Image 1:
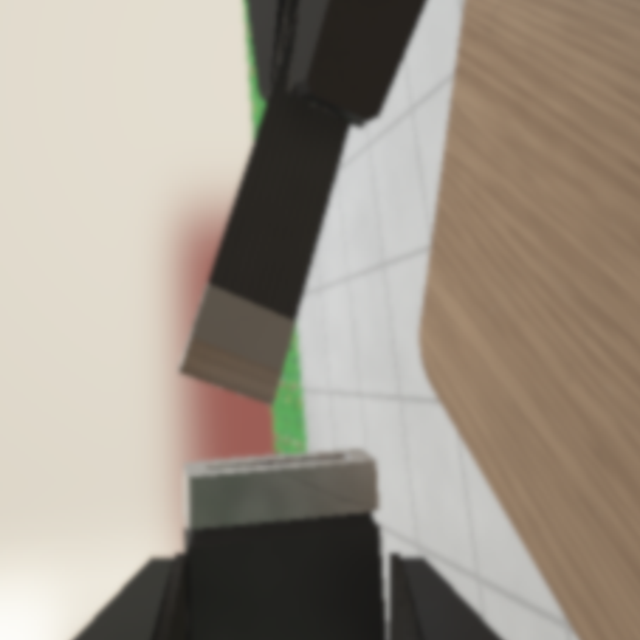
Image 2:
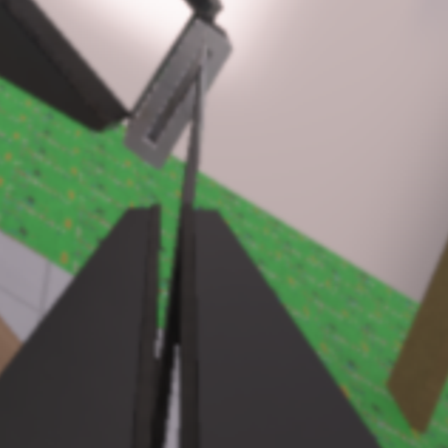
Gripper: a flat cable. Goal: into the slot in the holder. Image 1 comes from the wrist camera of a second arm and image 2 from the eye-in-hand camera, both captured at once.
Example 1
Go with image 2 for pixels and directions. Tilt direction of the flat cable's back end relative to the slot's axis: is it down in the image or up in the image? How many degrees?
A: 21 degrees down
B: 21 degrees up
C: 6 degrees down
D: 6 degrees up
A

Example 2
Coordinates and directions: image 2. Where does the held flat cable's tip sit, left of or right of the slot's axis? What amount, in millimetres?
4 mm right

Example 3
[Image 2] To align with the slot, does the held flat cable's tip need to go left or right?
Left

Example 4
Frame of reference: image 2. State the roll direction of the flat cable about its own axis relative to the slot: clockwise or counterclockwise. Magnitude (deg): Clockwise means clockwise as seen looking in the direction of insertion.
31 degrees counterclockwise

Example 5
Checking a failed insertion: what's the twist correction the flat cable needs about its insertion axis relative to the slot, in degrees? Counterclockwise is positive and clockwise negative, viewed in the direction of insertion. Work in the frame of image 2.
-31°

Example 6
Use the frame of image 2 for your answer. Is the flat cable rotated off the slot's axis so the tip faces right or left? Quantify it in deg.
5 degrees right

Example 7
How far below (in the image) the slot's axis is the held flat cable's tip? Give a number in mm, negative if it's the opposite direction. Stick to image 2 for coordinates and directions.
-4

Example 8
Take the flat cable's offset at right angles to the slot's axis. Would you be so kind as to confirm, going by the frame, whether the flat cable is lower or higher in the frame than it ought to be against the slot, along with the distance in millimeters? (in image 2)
Higher, 4 mm
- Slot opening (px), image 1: [278, 461]
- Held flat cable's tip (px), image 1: [226, 390]
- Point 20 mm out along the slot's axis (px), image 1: [271, 277]
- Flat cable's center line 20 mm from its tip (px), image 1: [276, 224]
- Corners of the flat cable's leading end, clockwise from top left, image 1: [177, 372], [179, 373], [272, 406], [269, 405]
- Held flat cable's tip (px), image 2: [204, 75]
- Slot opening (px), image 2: [178, 95]
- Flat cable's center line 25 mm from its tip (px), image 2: [189, 192]
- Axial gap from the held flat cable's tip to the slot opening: 8 mm
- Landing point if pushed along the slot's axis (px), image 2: [202, 66]
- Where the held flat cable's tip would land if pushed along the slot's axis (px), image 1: [228, 464]

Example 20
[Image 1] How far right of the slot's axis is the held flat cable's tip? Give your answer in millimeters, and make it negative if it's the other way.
-6

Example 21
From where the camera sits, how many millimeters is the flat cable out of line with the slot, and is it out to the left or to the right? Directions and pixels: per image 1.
6 mm, to the left
